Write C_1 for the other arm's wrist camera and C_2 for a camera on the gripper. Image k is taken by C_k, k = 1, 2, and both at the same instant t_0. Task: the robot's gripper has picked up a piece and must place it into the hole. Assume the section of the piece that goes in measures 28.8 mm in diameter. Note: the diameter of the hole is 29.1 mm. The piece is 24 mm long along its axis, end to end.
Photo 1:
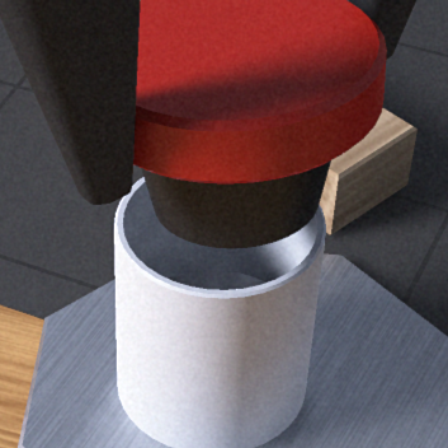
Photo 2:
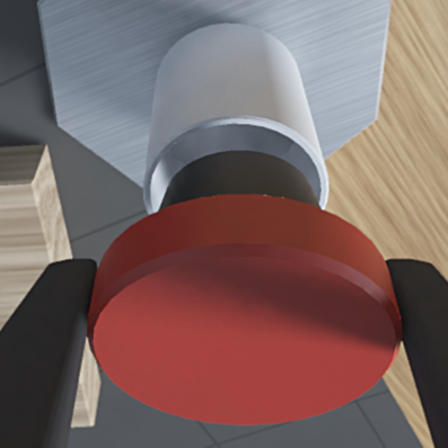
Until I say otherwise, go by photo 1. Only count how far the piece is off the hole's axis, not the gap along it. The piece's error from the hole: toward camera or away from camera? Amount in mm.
Toward camera, 2.6 mm.

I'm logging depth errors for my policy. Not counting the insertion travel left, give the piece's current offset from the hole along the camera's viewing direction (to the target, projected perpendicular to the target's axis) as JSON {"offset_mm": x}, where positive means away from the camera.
{"offset_mm": -2.6}

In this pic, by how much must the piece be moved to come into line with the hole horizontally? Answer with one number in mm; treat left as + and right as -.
+2.2 mm

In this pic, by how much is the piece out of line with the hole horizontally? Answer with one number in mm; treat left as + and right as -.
-2.2 mm

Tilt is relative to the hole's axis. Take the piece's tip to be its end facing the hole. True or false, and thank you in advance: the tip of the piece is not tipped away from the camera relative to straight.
True

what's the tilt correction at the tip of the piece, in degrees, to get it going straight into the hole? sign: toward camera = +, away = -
-6.9°

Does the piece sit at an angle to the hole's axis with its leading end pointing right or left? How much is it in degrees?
3.9 degrees right

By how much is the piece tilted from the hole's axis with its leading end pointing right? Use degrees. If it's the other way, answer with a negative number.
+3.9
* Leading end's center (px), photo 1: (236, 200)
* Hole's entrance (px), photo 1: (219, 221)
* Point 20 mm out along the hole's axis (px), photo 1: (225, 111)
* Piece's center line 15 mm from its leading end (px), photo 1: (234, 107)
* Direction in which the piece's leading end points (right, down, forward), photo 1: [0.08, 0.71, 0.70]
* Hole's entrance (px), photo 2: (235, 194)
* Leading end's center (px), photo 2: (239, 204)
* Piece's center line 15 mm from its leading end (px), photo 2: (241, 287)
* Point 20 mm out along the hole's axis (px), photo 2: (242, 287)
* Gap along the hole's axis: 6.6 mm
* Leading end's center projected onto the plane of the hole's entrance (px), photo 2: (237, 178)
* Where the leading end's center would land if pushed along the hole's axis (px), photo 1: (233, 234)
